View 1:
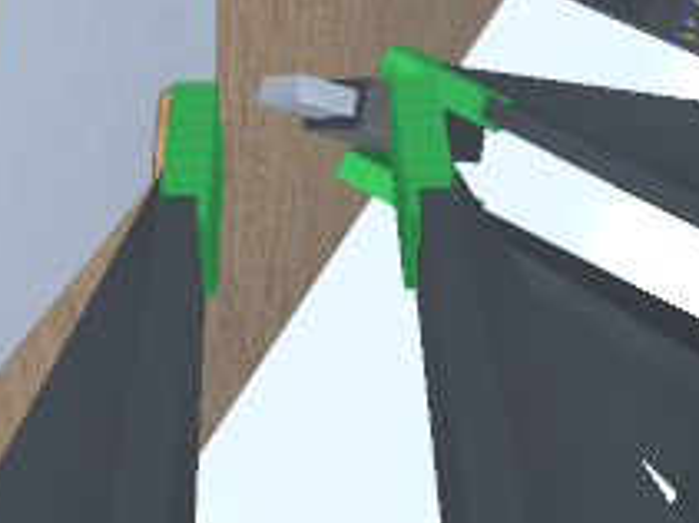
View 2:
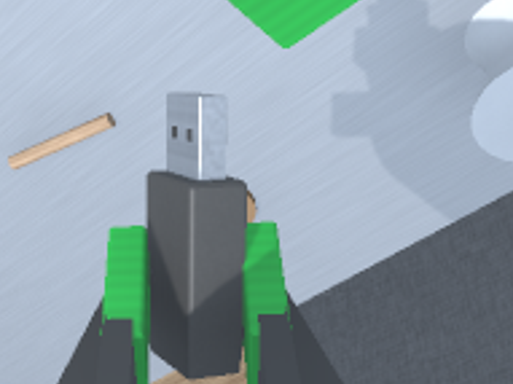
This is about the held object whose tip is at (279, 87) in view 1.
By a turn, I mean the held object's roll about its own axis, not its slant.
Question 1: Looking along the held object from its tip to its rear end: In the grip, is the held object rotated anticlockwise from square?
Yes
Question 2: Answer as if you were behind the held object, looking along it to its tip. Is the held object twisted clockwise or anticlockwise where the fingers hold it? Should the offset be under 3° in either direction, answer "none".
Clockwise
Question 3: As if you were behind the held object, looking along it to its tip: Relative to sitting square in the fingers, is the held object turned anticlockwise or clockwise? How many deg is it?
Clockwise, 24°
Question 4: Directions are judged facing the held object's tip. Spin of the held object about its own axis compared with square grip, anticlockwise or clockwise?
Anticlockwise
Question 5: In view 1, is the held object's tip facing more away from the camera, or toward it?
Toward
